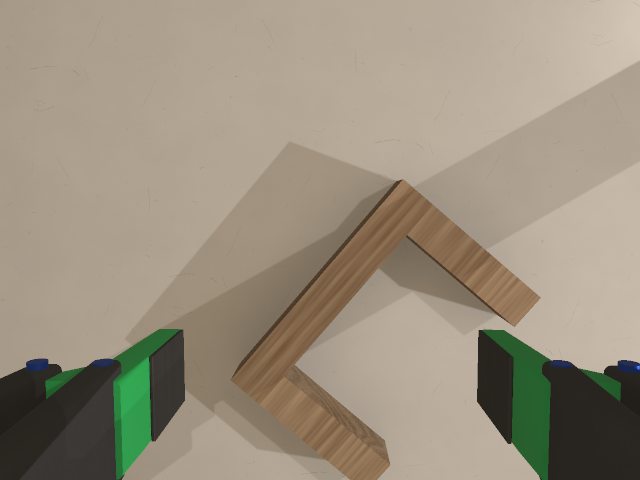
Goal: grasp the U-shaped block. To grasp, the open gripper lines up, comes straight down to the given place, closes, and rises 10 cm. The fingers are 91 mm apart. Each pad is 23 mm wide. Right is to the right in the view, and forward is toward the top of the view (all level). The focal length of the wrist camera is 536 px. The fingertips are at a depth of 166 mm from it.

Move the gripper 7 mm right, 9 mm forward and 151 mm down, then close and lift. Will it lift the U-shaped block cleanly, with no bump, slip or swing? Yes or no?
No

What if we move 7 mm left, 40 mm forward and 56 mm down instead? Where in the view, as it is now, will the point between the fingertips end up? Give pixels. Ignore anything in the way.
[313, 226]
